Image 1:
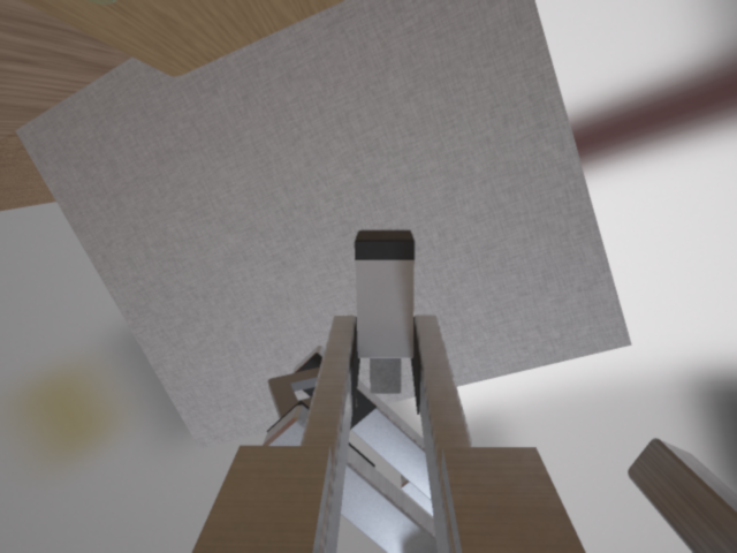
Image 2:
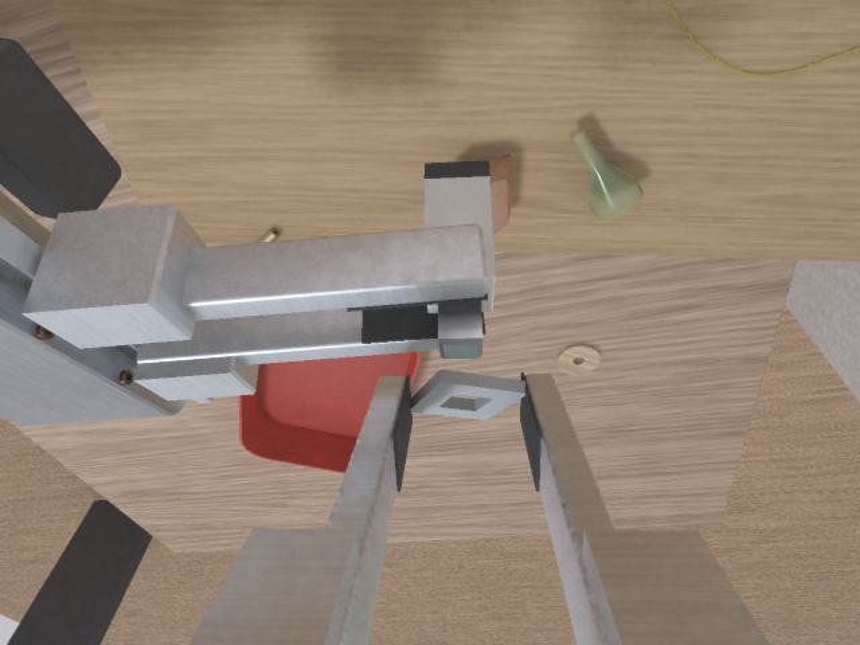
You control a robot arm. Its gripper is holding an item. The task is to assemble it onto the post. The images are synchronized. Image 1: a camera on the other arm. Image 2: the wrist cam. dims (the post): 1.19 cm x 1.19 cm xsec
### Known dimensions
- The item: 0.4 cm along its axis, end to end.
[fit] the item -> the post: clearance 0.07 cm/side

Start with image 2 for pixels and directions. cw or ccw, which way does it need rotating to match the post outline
ccw
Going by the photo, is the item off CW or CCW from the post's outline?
It's off 25° CW.
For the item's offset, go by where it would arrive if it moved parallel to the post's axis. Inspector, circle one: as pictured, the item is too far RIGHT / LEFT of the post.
Right
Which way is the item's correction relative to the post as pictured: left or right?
Left
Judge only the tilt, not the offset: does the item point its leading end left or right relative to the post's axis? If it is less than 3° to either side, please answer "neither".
neither
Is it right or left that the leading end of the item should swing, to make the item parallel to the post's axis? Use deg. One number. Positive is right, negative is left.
1
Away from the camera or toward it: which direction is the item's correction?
Toward the camera.
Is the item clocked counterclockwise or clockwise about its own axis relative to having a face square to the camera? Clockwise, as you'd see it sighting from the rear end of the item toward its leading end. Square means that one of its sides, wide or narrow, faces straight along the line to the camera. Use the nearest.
clockwise
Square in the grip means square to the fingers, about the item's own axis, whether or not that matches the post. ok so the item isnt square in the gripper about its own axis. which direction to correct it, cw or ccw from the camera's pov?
ccw
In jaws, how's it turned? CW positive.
+25°
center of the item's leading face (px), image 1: [310, 387]
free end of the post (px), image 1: [385, 387]
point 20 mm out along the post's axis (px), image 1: [386, 431]
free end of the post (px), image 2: [460, 352]
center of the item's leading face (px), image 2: [465, 390]
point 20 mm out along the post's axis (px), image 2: [462, 423]
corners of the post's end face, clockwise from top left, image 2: [443, 345], [478, 344], [477, 358], [444, 359]
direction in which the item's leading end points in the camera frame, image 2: [-0.01, -0.88, 0.47]
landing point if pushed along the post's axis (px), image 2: [465, 389]
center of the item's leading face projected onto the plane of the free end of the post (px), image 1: [310, 386]
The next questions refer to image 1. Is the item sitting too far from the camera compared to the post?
Yes
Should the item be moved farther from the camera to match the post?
No
